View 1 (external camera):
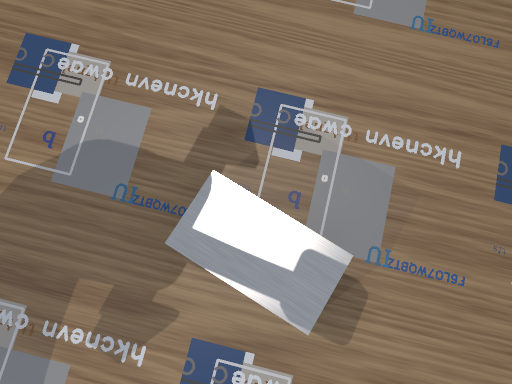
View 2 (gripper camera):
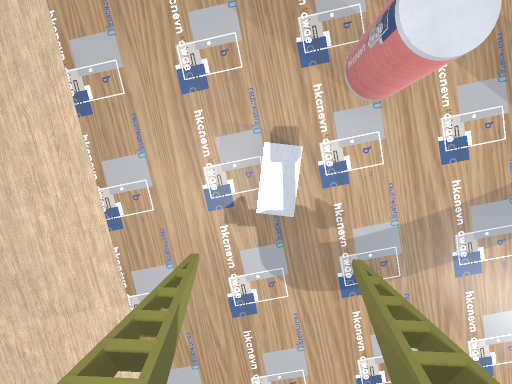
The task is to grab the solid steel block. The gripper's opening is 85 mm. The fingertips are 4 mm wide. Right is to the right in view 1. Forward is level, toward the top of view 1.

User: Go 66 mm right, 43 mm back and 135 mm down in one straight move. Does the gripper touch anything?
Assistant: No.
